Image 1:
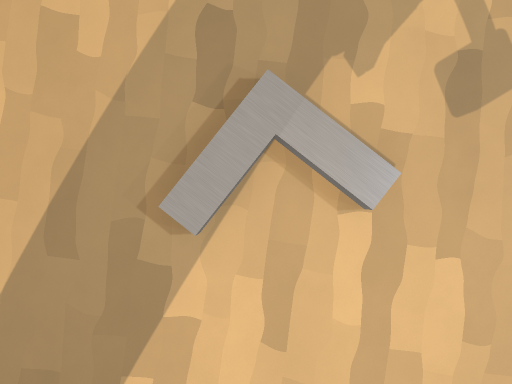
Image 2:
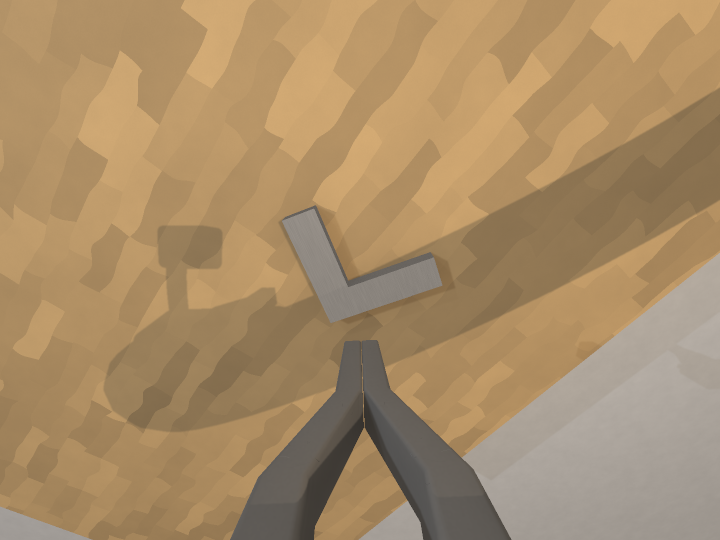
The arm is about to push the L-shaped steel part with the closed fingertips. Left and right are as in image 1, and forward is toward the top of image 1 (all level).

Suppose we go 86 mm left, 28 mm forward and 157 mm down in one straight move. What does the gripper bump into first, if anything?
Nothing
